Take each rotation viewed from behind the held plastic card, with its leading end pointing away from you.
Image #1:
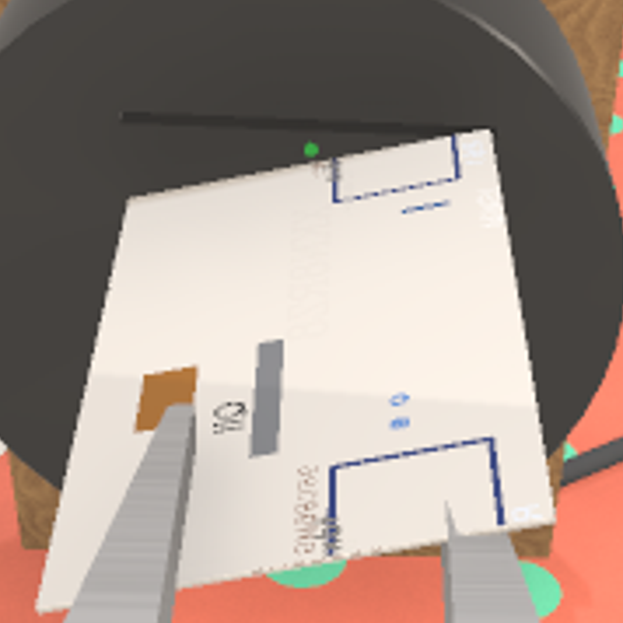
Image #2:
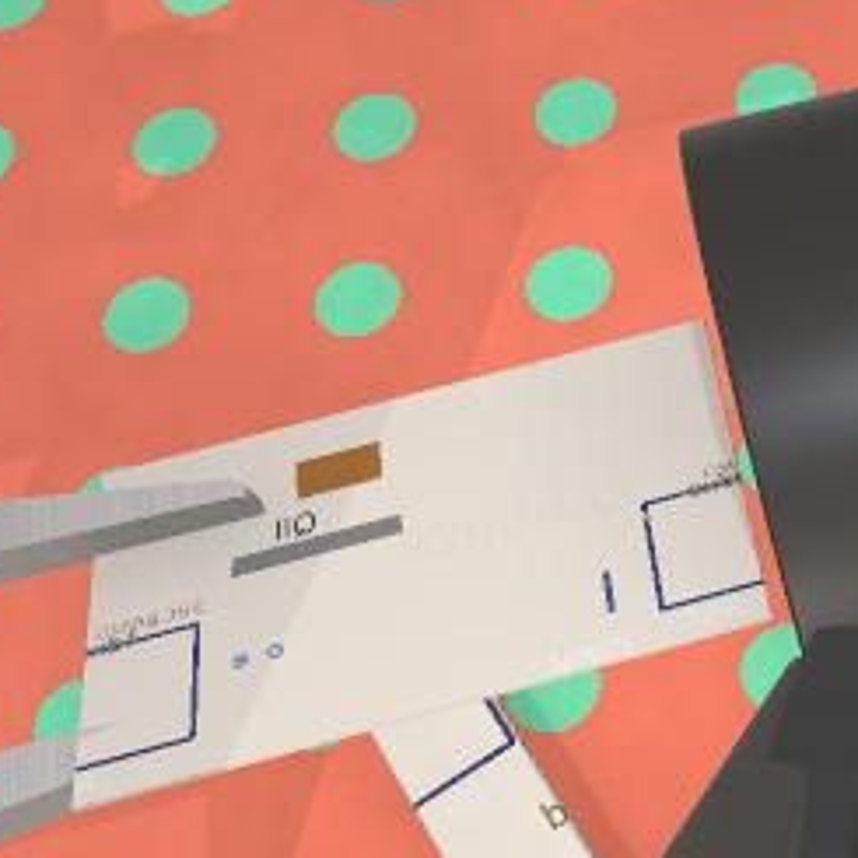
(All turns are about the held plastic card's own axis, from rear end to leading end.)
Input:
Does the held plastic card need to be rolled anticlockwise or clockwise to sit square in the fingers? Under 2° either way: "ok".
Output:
clockwise

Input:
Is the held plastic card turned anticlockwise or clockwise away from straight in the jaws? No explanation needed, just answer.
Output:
anticlockwise
